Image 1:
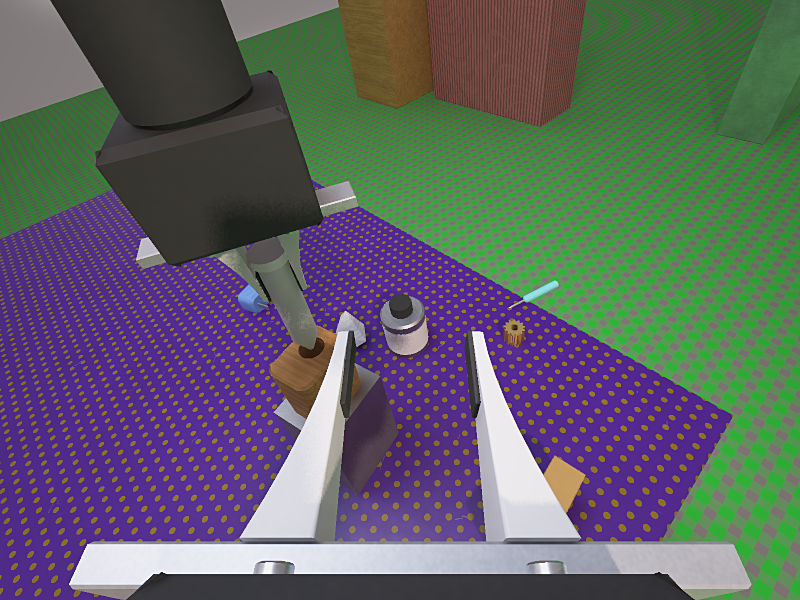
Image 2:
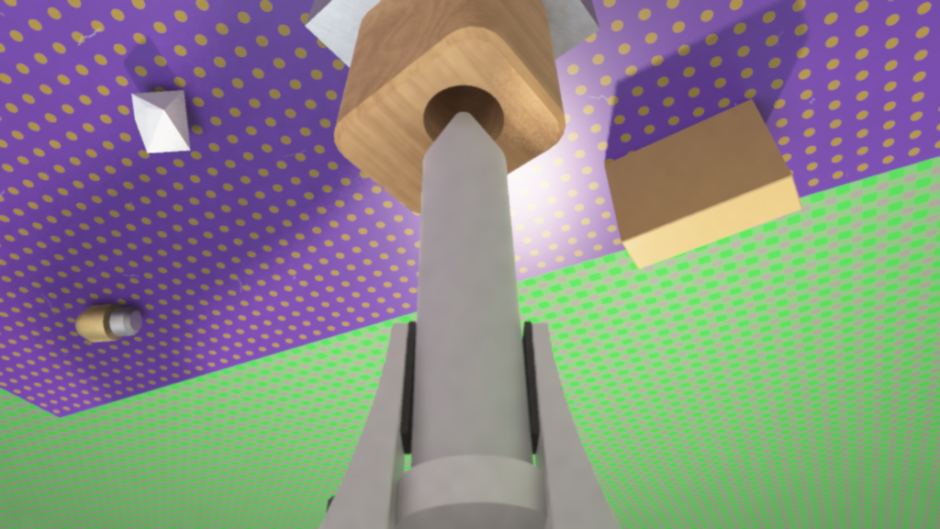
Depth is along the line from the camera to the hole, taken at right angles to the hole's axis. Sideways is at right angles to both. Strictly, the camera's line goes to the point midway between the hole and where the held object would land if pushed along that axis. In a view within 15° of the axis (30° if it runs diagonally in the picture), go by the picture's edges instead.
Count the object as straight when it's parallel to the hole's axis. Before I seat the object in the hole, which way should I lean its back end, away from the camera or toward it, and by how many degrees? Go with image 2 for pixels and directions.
Toward the camera, by 2 degrees.
